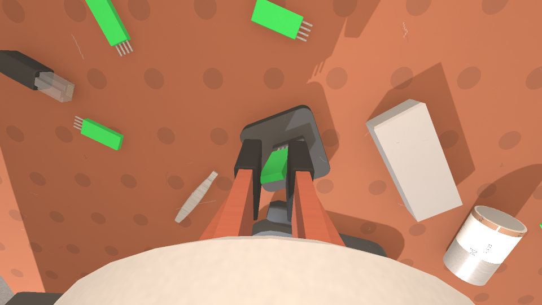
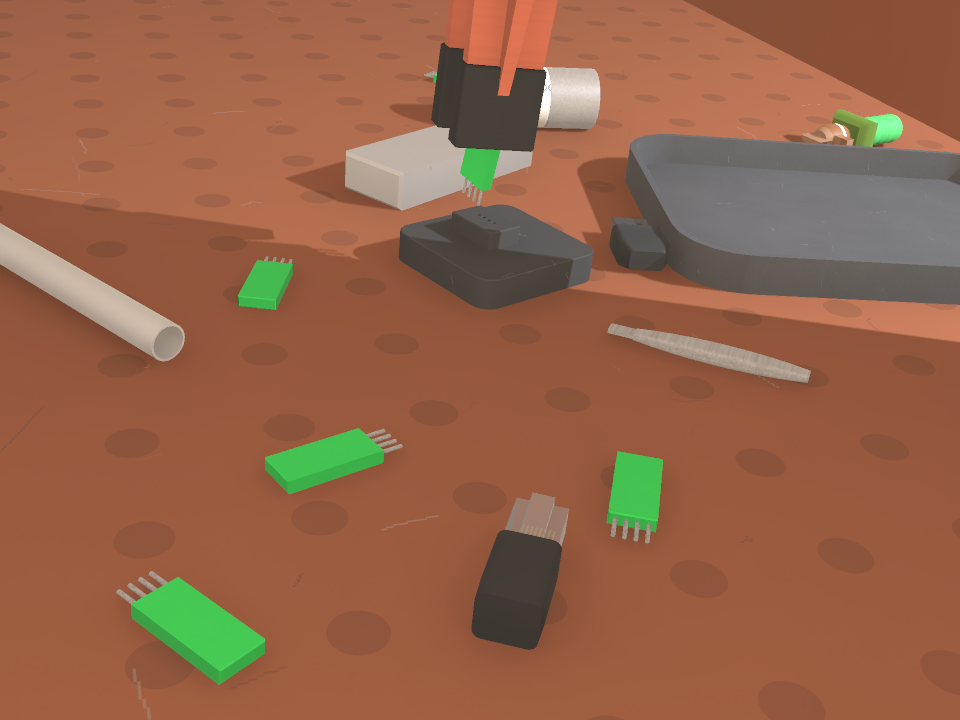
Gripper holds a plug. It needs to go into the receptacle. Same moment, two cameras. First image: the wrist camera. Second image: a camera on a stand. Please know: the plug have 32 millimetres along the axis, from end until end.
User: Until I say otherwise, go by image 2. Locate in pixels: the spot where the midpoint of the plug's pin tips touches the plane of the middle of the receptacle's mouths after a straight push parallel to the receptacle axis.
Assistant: (468, 224)
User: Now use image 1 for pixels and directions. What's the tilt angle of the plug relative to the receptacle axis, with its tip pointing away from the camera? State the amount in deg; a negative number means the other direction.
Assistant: -3
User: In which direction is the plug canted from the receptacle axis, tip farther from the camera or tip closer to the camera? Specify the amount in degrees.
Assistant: Closer, 3 degrees
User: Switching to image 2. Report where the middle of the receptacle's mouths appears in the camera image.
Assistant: (485, 218)
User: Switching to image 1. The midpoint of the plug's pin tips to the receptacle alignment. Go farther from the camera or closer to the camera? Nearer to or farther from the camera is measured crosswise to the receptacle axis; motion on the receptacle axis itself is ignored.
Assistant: Farther
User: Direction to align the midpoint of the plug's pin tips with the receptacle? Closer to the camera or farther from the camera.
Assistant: Farther
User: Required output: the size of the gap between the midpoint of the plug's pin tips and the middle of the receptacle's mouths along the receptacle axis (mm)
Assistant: 8.7 mm
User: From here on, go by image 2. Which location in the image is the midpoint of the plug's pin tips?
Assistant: (470, 198)
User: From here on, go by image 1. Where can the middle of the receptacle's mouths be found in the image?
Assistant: (291, 152)
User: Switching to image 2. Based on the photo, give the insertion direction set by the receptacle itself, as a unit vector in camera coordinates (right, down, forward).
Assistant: [-0.09, 0.87, 0.49]
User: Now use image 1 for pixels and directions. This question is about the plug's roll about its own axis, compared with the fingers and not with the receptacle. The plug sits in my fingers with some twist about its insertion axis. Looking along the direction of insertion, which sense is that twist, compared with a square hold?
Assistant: Counterclockwise
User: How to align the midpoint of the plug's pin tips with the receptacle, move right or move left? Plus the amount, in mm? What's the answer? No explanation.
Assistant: Right, 3.3 mm
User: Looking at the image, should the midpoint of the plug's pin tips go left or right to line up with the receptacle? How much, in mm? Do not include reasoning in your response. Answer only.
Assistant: Right, 3.3 mm
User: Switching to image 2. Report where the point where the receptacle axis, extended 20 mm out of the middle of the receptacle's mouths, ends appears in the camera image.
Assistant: (491, 159)
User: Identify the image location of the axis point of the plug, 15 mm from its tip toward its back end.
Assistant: (481, 156)
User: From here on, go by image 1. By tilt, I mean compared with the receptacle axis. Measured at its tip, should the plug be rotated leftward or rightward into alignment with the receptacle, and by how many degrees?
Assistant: Leftward, 11°
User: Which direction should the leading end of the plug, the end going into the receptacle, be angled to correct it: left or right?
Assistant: left
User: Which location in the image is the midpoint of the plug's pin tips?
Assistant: (285, 147)
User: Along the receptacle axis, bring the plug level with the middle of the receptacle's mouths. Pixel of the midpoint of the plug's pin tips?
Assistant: (285, 141)
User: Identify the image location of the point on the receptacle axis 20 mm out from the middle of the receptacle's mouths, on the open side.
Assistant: (292, 168)
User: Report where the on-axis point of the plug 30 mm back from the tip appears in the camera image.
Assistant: (271, 176)
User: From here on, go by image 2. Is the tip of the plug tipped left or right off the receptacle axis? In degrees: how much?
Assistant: Left, 8 degrees
